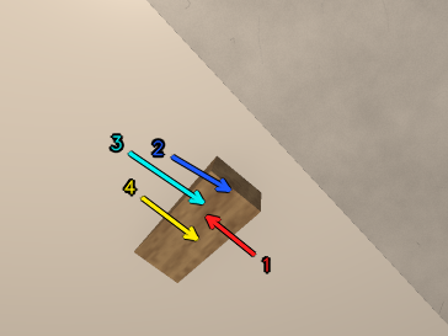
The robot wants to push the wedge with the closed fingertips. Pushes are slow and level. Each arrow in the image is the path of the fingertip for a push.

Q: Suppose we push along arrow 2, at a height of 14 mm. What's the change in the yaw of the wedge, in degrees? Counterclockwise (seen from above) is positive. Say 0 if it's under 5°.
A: -33
